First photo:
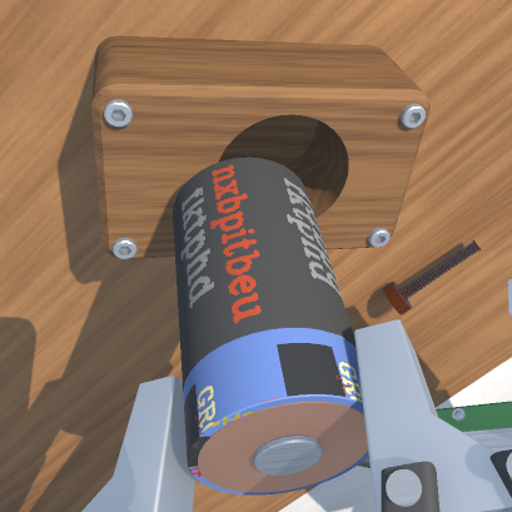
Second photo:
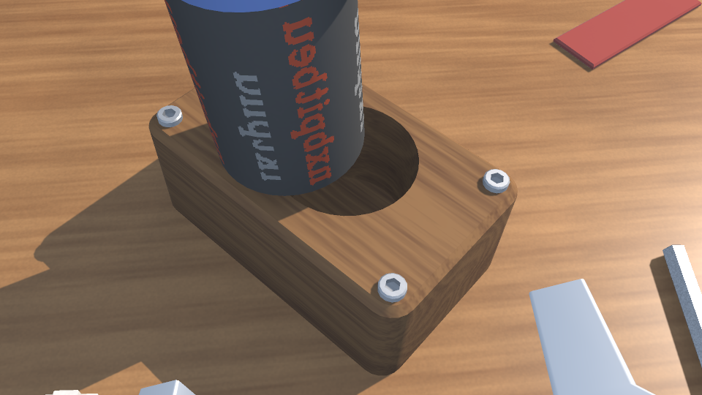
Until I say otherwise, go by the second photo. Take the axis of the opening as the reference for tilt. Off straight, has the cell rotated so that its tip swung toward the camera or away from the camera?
Away from the camera
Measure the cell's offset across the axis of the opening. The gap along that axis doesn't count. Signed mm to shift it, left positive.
-12 mm
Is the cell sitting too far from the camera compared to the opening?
Yes
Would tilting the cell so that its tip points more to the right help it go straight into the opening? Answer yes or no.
no
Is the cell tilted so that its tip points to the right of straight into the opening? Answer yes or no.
yes
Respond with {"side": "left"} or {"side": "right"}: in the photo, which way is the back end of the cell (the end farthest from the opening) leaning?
{"side": "left"}
